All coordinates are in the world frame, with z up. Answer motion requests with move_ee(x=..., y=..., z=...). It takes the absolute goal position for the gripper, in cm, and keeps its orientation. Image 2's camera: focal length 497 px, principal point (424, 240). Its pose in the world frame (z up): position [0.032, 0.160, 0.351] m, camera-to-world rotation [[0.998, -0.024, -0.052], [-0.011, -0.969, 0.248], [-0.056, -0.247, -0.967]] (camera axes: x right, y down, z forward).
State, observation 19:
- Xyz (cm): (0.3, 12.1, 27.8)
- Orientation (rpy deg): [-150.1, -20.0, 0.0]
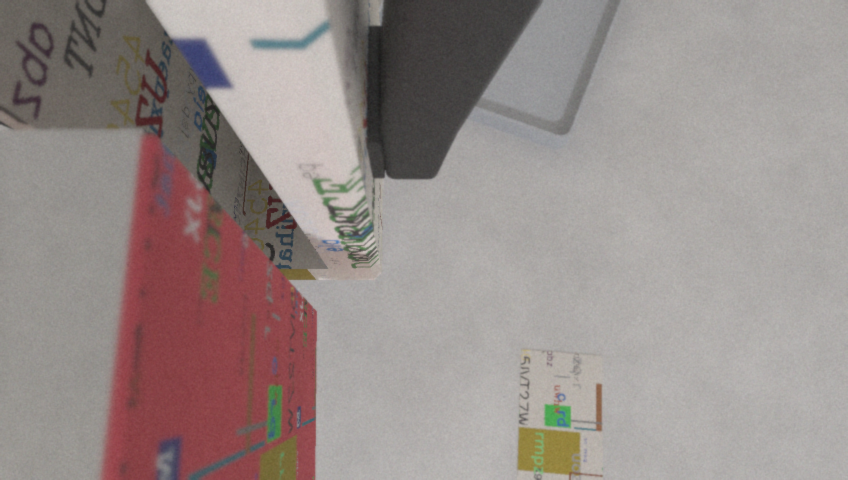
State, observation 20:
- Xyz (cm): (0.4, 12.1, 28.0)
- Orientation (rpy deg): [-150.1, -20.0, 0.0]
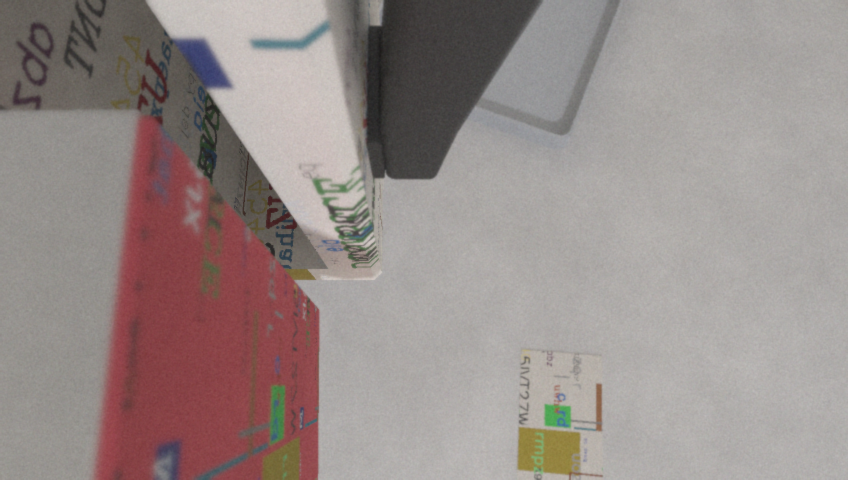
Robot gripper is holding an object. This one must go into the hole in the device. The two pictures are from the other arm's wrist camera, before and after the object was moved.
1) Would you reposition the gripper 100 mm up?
move_ee(x=0.4, y=12.1, z=38.0)
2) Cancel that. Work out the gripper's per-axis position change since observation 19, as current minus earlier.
(0.1, 0.0, 0.2)
